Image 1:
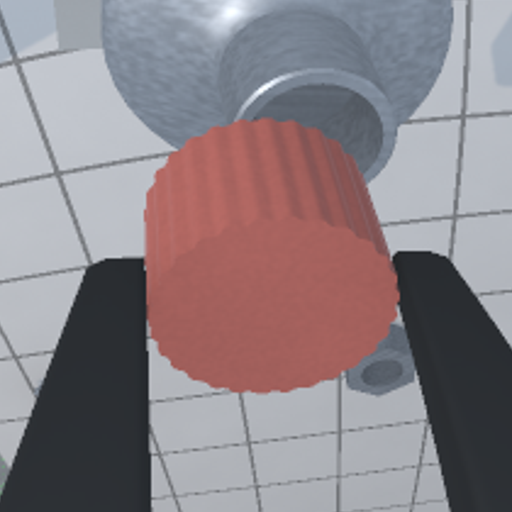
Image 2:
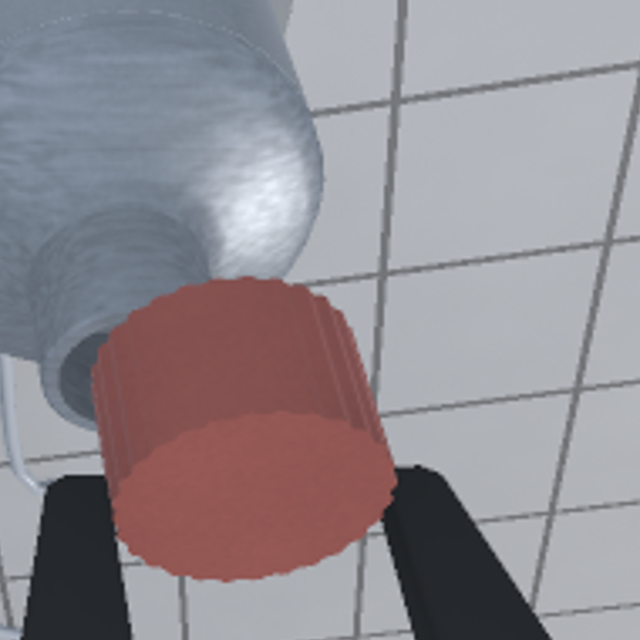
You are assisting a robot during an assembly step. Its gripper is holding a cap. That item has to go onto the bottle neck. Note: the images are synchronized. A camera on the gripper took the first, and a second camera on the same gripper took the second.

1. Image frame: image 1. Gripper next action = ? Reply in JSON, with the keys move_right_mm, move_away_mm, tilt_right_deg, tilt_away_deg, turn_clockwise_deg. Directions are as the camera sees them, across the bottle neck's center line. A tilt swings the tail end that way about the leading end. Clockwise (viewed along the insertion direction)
{"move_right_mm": 7.9, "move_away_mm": -3.9, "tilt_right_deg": 0, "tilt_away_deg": 2, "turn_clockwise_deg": 0}
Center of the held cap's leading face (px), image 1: (256, 211)
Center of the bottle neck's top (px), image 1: (315, 142)
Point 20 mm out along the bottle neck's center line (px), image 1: (350, 272)
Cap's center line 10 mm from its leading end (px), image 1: (268, 275)
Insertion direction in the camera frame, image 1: [0.00, -0.82, 0.57]
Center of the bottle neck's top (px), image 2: (136, 374)
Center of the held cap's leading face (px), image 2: (221, 368)
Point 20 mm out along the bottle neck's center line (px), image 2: (167, 537)
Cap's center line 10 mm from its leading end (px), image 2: (240, 452)
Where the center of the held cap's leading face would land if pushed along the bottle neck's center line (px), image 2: (212, 331)
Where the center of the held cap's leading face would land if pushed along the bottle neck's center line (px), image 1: (251, 183)
